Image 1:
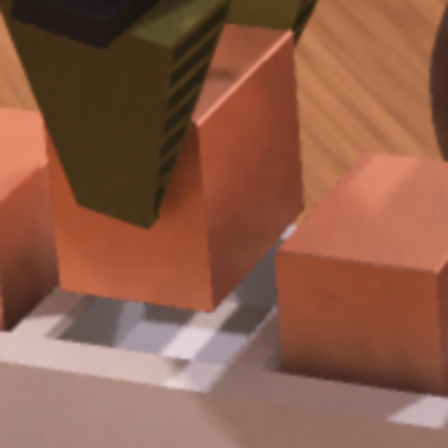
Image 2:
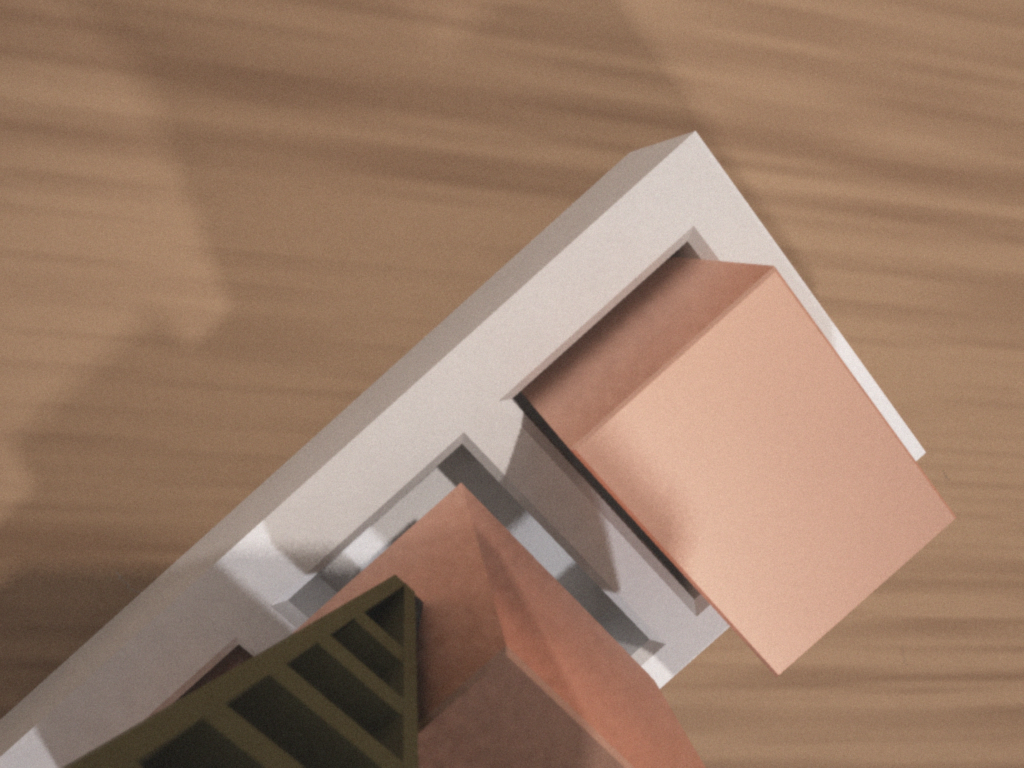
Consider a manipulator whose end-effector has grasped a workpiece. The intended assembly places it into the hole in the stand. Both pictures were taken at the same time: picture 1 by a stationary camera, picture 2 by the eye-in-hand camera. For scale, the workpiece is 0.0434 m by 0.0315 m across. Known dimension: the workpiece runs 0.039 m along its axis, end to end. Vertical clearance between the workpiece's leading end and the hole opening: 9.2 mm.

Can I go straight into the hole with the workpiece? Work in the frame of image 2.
Yes. It's lined up and straight, so push it straight in.
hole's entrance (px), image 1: (189, 289)
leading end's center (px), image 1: (185, 250)
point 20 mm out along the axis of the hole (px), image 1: (181, 198)
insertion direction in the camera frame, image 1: [0.04, 0.91, 0.41]
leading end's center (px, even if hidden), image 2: (479, 658)
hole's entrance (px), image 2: (479, 626)
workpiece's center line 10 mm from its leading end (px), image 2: (489, 703)
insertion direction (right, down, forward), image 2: [-0.16, -0.20, 0.97]
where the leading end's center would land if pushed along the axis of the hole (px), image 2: (472, 623)
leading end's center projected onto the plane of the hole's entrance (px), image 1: (189, 292)
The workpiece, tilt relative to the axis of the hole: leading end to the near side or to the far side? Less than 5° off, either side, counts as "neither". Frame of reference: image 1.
neither
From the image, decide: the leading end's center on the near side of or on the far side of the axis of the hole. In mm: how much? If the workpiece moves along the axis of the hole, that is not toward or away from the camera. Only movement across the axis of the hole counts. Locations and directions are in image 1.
1 mm to the near side
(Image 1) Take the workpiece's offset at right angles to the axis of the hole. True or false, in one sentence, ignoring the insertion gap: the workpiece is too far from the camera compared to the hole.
False, it is not too far from the camera.
